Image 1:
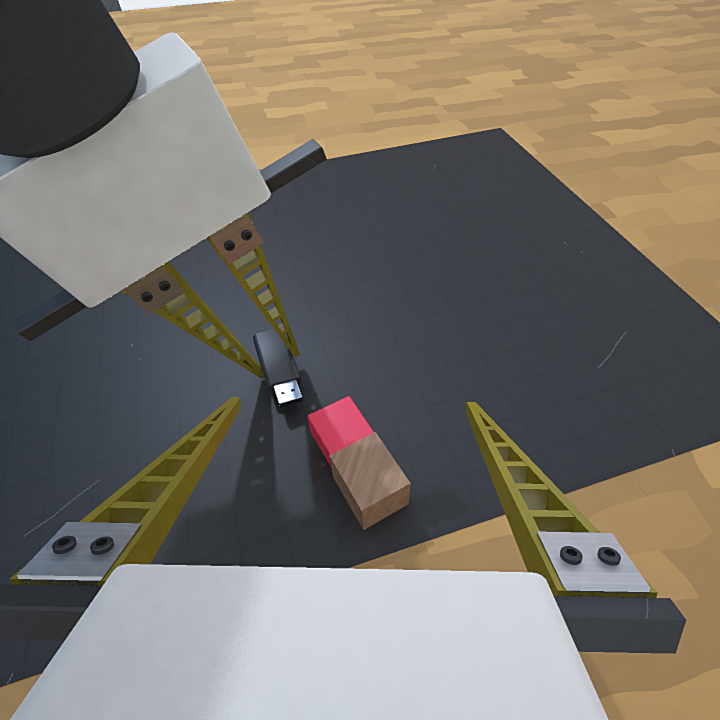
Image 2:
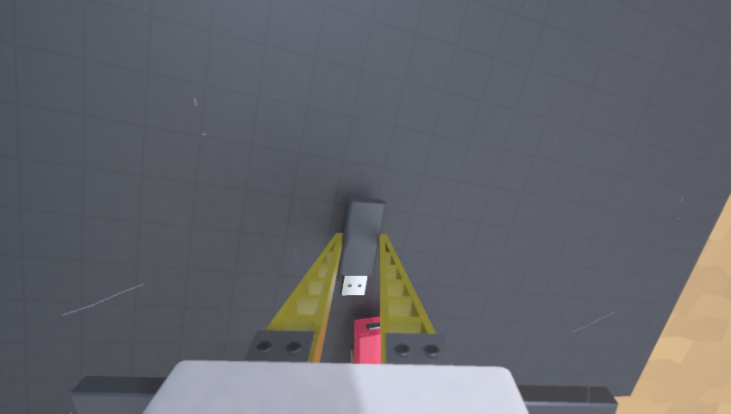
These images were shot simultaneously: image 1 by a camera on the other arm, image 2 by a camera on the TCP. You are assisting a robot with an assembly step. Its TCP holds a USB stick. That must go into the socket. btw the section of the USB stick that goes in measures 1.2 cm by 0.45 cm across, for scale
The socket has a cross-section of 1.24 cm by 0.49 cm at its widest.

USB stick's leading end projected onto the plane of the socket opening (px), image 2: [352, 324]
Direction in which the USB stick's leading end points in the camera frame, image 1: [0.36, 0.72, -0.59]
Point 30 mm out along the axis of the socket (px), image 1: [304, 373]
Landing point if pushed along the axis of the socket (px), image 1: [306, 430]
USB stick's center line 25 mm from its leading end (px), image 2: [359, 249]
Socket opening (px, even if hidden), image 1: [329, 413]
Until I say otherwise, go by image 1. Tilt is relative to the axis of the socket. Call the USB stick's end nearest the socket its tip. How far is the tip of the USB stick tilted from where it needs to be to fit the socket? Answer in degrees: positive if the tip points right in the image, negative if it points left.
-8.6°
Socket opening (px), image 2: [377, 325]
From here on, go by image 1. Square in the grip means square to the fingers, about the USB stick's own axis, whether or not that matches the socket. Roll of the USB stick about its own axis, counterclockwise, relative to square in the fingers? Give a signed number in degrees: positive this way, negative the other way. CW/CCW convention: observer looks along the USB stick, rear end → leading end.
17.4
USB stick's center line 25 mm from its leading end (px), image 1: [279, 367]
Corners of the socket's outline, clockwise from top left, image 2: [365, 324], [387, 321], [390, 326], [367, 330]
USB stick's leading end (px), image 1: [291, 402]
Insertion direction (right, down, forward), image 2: [-0.02, 0.95, 0.32]
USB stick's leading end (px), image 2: [352, 293]
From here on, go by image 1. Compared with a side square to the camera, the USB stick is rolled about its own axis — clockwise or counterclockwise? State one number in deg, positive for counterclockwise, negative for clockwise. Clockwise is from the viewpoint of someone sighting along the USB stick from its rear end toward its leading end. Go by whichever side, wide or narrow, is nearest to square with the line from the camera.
4.3
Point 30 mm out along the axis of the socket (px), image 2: [378, 275]
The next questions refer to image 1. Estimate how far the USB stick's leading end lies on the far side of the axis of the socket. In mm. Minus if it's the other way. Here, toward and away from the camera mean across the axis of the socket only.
1.7
